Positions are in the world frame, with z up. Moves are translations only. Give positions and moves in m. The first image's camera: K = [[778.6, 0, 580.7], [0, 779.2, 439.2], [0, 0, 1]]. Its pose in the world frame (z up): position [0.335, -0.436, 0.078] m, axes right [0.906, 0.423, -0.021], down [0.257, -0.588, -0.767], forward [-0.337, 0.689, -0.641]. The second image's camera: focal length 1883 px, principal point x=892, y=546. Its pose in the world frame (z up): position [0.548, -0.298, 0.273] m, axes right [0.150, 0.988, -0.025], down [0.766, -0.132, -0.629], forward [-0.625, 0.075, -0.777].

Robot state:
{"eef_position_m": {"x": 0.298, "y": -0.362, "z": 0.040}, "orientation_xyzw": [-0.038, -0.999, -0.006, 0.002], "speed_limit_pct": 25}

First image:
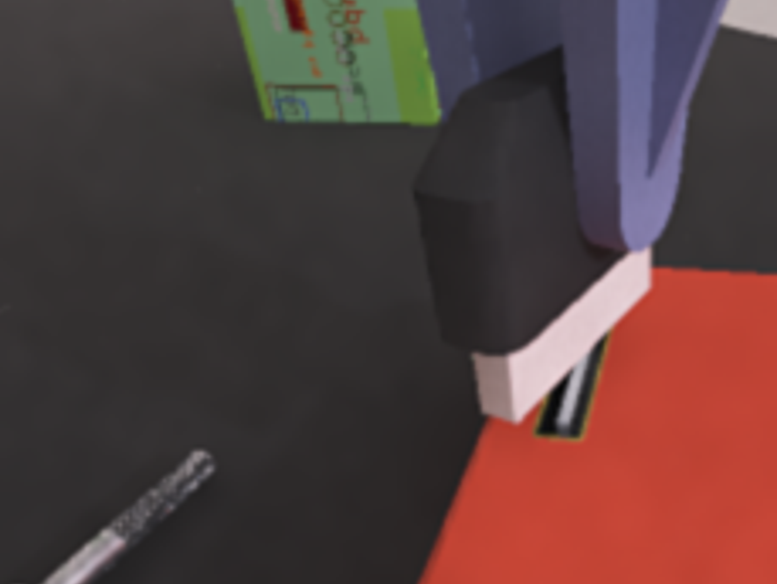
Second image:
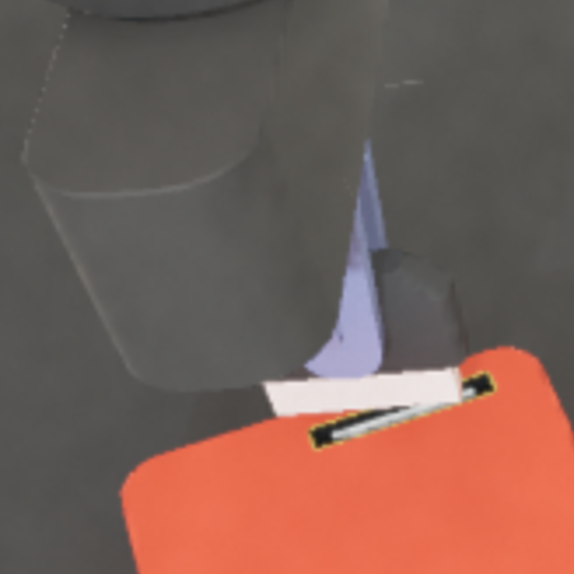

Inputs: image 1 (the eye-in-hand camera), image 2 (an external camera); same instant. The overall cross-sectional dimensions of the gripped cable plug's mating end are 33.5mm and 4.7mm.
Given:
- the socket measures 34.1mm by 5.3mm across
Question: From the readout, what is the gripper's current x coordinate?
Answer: 0.298 m
